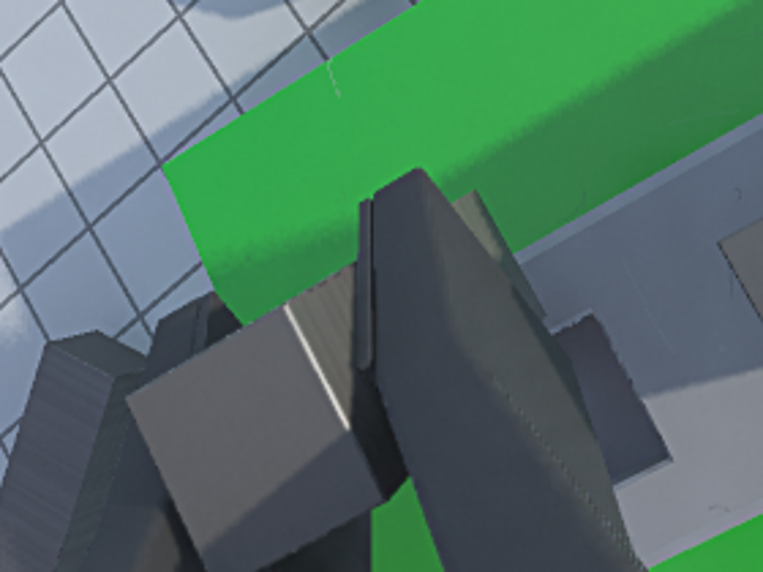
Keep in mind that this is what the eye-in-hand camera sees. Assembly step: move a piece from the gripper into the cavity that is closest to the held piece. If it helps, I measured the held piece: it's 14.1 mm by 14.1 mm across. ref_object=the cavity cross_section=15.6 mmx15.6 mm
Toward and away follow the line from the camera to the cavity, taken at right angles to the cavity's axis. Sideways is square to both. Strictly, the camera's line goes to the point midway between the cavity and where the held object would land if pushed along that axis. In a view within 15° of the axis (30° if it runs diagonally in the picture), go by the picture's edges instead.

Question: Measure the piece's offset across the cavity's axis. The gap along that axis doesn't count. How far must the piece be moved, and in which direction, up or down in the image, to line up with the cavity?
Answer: 16.3 mm down
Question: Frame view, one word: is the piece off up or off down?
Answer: up
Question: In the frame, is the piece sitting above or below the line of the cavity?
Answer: Above
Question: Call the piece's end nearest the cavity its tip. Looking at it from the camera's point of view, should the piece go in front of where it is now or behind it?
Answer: front
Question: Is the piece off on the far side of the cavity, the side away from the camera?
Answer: Yes
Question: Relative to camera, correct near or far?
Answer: Near
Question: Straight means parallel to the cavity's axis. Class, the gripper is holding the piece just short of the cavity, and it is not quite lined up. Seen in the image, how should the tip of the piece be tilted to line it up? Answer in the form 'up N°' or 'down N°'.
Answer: down 7°
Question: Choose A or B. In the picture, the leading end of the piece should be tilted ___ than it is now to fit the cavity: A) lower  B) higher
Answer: A
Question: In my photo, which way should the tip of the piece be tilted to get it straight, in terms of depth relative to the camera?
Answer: Toward the camera
